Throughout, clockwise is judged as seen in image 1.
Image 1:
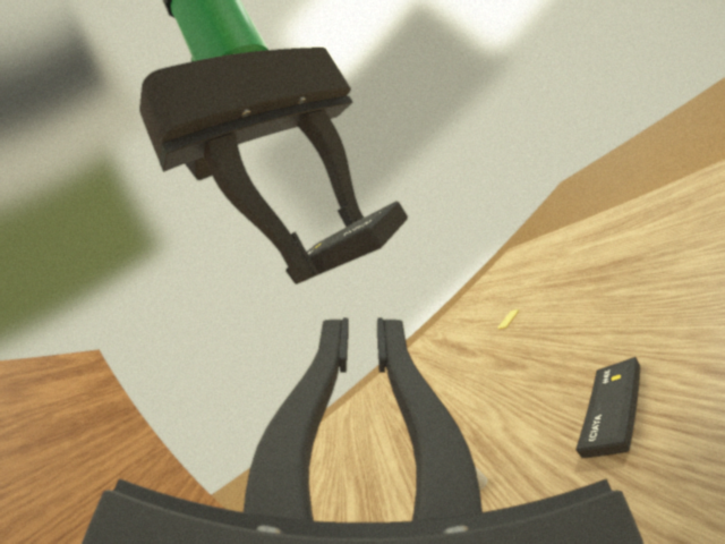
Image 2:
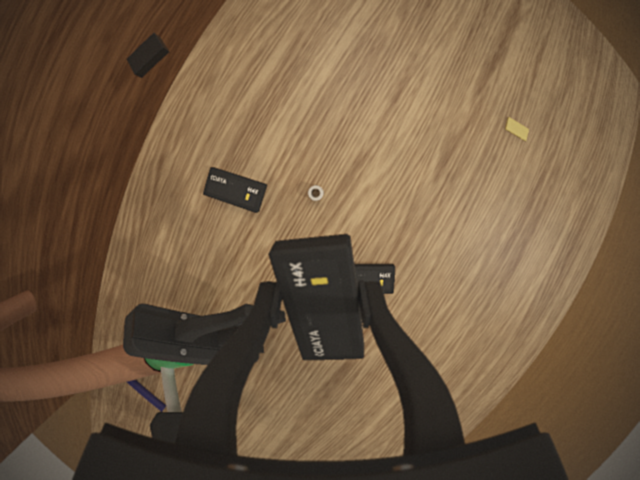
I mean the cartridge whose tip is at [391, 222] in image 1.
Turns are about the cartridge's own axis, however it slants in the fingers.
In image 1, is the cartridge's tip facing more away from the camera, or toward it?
toward

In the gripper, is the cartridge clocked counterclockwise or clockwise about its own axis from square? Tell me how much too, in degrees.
counterclockwise, 7 degrees

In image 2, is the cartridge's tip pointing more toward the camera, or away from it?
away
